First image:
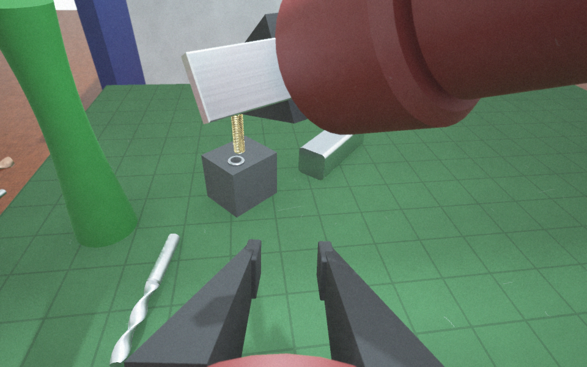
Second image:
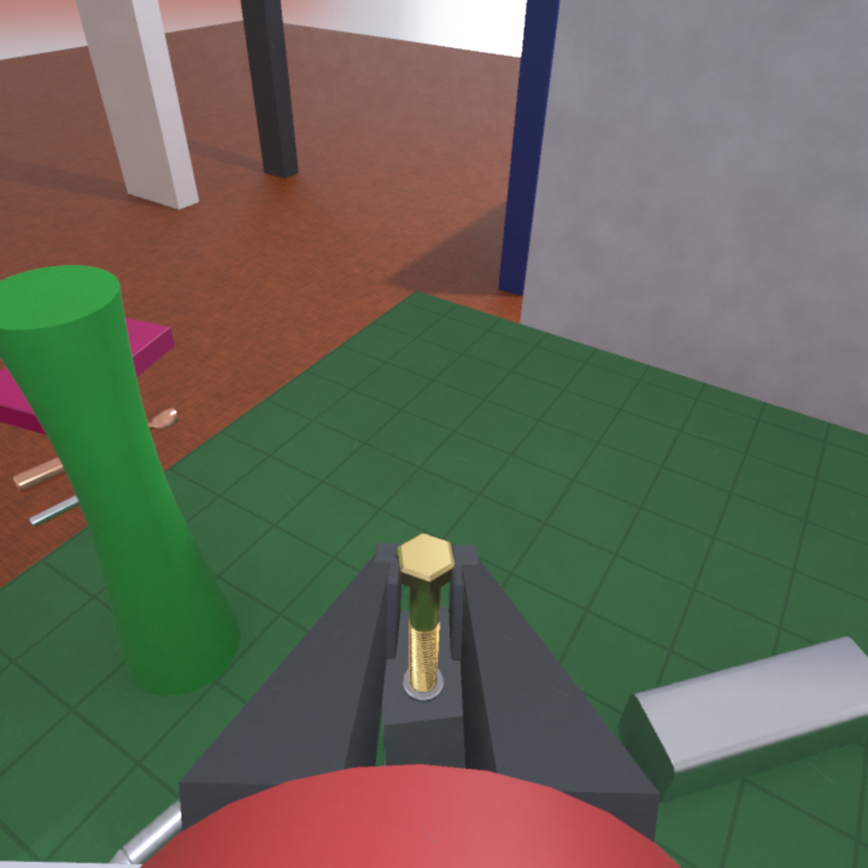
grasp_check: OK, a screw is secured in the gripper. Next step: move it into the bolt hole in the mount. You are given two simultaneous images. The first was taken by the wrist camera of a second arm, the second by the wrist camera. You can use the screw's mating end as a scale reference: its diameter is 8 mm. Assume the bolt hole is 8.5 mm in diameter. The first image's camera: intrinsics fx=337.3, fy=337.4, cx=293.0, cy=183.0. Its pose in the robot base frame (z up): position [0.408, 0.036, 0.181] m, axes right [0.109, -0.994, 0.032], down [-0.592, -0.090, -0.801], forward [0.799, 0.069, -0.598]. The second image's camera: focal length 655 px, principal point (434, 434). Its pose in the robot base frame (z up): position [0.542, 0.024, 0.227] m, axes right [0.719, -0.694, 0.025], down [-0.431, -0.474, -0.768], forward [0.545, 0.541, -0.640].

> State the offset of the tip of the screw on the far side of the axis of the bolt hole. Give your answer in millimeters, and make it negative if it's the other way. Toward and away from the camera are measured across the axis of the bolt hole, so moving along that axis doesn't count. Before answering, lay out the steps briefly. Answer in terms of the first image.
The first image: tip at (239, 151), bolt hole at (236, 159)
The second image: tip at (422, 680), bolt hole at (423, 679)
Let g be the gap along the axis, d the offset away from the first image's camera, and s the offset to the right in the first image
s ≈ 3.0 mm
In the first image it looks 6.1 mm out along the axis: 0.84 g + 0.54 d = 6.1
In the second image it looks -0.2 mm across the axis (right is positive): 0.49 d + 0.87 s = -0.2
Solving: g = 10.9 mm, d = -5.7 mm
Answer: -5.7
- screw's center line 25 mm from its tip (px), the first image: (237, 119)
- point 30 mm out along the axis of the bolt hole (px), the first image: (233, 123)
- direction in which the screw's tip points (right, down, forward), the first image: [-0.03, 0.80, 0.60]
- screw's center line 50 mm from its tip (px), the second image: (425, 568)
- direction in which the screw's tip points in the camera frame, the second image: [-0.03, 0.77, 0.64]
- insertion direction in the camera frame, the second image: [-0.03, 0.77, 0.64]
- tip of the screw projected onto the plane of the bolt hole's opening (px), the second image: (422, 699)
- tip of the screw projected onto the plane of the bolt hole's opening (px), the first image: (240, 163)
